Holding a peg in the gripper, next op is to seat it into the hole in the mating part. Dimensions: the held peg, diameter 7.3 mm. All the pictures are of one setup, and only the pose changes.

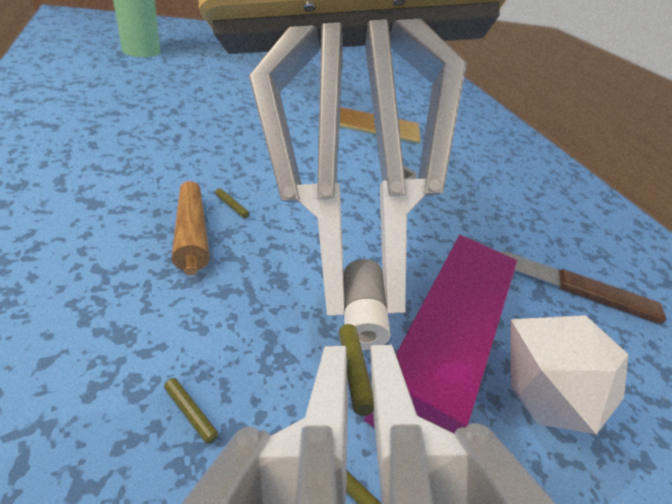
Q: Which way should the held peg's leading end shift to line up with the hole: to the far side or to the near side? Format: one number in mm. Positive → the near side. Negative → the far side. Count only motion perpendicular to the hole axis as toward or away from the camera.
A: -6.9
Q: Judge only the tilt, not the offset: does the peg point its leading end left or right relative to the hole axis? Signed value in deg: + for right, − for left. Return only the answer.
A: -7
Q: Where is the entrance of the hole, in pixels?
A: (367, 337)
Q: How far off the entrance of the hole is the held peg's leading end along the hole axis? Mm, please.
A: 1.2 mm

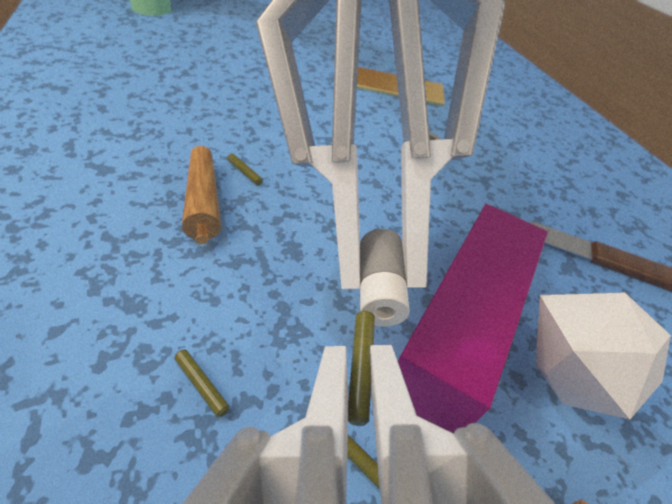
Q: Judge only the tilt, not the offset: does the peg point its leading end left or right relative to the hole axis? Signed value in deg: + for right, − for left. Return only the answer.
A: 4
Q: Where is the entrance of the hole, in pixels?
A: (384, 313)
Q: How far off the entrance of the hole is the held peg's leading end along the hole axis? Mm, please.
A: 0.5 mm

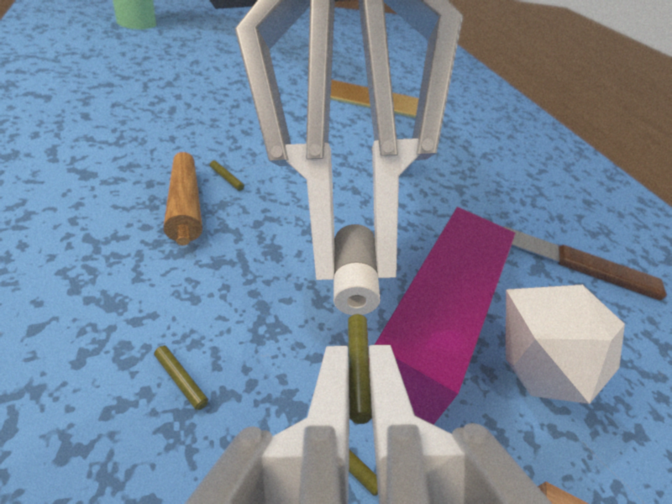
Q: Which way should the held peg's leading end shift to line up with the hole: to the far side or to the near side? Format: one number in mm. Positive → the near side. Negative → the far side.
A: 0.0
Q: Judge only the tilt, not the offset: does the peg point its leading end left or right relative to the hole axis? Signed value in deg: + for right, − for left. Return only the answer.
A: 0
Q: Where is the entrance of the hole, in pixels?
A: (356, 301)
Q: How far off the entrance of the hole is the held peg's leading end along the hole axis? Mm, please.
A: 8.0 mm

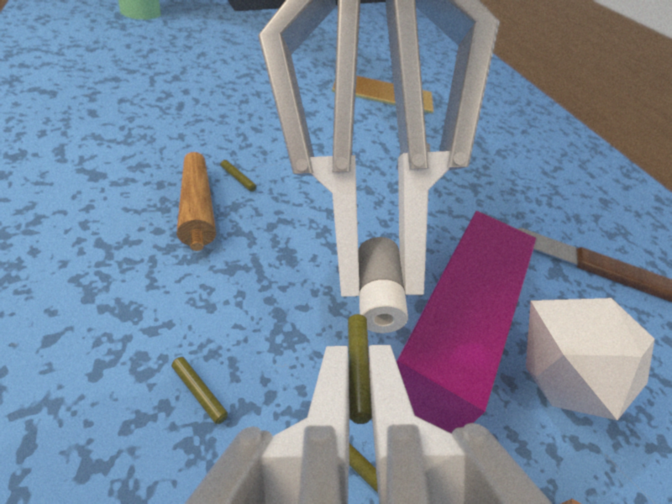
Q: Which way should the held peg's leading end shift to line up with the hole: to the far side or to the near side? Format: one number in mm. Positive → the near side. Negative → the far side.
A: -2.4
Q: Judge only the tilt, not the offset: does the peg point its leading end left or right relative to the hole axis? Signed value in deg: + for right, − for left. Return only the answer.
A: 0
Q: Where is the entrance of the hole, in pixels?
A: (384, 320)
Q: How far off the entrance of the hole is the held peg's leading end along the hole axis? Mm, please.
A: 0.2 mm

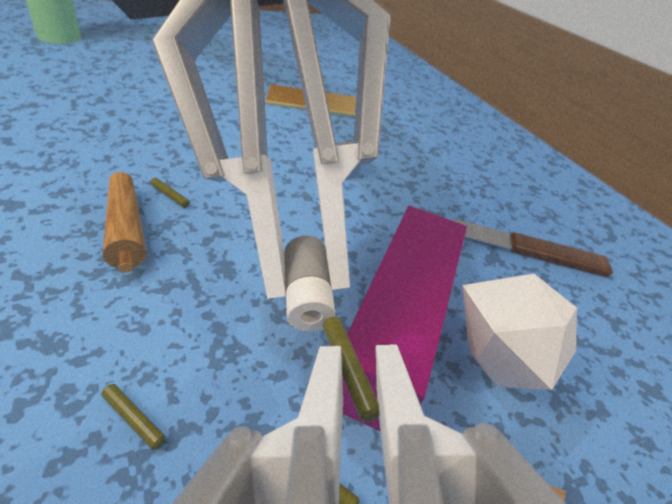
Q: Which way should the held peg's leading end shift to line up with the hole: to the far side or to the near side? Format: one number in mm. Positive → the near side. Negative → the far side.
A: 1.6
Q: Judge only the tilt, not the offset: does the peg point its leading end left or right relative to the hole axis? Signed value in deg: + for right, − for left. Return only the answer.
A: -13
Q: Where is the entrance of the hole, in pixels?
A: (311, 317)
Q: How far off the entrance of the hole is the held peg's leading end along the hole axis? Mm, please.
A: 1.8 mm
